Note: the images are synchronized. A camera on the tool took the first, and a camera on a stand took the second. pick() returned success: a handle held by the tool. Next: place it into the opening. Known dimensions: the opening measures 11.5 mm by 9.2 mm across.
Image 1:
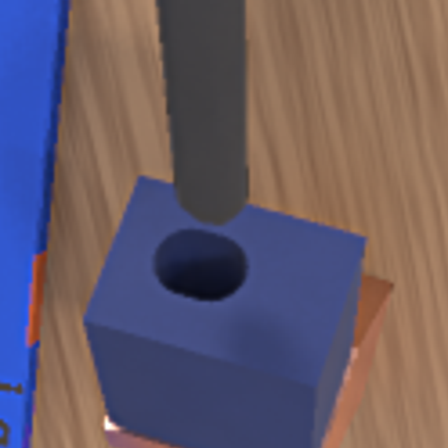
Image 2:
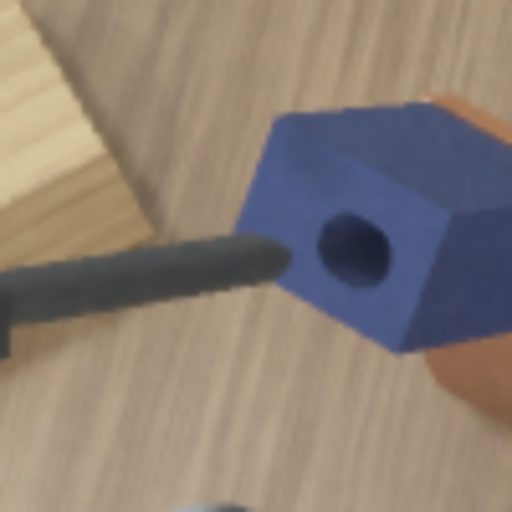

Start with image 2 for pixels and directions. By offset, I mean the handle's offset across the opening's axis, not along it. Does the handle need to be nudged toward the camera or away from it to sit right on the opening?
Toward it
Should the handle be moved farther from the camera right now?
No
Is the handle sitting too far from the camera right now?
Yes
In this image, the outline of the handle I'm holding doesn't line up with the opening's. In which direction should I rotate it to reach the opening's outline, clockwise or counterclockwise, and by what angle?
Clockwise, 6°.
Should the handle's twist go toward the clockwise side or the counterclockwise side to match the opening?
clockwise
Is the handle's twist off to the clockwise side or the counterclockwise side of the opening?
counterclockwise
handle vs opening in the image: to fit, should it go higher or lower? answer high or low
low
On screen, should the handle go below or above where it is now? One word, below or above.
below
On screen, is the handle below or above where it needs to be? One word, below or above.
above
